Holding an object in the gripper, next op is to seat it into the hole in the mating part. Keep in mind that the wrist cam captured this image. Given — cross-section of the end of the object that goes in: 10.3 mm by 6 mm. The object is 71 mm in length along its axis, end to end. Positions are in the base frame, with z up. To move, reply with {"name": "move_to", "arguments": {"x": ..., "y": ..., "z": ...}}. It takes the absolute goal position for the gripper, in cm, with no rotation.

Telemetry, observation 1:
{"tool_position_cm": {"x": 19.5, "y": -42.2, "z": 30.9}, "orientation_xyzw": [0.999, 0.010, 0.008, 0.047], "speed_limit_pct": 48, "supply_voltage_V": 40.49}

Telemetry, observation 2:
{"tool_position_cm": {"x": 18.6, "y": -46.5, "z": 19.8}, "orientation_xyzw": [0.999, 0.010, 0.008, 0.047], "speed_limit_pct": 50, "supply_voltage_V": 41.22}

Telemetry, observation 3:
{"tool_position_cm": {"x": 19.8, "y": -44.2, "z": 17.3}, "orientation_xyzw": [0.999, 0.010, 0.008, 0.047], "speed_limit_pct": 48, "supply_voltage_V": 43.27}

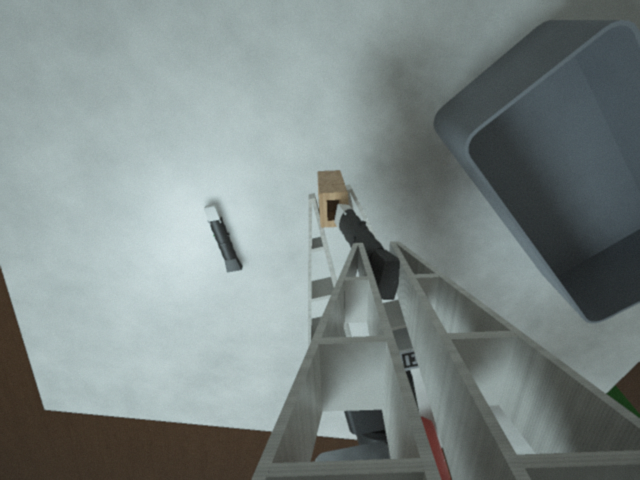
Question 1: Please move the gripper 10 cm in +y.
{"name": "move_to", "arguments": {"x": 19.8, "y": -34.2, "z": 17.3}}
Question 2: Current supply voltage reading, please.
43.27 V
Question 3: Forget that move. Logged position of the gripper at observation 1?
{"x": 19.5, "y": -42.2, "z": 30.9}
